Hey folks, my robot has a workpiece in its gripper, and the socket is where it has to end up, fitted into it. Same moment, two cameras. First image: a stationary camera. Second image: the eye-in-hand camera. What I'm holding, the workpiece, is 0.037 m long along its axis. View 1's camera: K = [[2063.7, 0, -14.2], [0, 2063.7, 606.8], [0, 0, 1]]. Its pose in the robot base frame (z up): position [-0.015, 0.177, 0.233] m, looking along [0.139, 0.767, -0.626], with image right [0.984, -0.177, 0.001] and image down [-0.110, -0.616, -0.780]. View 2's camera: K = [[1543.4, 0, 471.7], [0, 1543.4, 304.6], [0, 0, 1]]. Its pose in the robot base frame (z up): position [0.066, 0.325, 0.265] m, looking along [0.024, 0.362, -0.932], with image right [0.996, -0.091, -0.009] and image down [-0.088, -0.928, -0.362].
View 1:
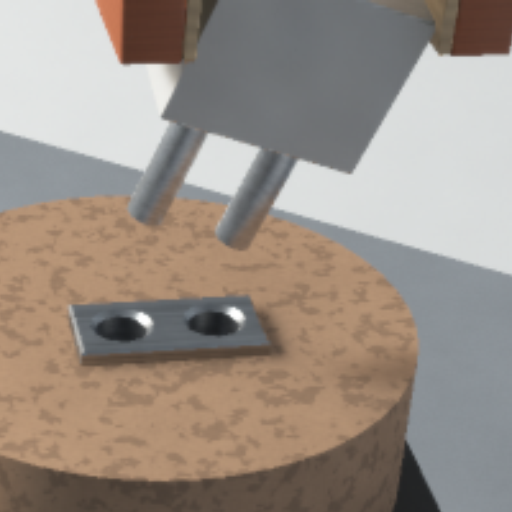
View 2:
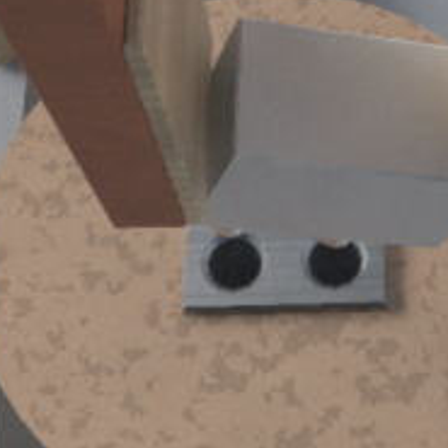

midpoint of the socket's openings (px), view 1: (167, 322)
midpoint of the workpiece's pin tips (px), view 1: (188, 226)
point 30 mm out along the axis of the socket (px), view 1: (182, 103)
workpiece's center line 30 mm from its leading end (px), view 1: (299, 17)
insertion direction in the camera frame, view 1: [0.00, 0.78, 0.63]
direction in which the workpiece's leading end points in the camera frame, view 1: [-0.36, 0.67, 0.65]
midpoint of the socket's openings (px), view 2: (284, 260)
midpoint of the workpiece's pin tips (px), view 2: (281, 221)
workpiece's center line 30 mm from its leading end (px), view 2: (355, 129)
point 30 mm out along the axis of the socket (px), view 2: (247, 144)
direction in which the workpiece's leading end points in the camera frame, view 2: [-0.34, 0.23, 0.91]
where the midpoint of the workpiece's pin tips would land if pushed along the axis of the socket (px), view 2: (296, 271)
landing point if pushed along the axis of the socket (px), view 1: (181, 327)
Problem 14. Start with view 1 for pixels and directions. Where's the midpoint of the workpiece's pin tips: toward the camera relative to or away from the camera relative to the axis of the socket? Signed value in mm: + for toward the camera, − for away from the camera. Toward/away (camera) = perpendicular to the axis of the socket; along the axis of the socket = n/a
1.1
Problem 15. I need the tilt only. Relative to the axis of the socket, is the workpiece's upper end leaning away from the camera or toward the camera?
toward
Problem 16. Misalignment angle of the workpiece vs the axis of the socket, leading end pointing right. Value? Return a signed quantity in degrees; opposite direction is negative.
-21
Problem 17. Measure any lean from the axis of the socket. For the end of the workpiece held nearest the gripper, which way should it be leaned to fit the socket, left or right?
left
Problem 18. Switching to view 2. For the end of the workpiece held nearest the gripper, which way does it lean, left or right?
right
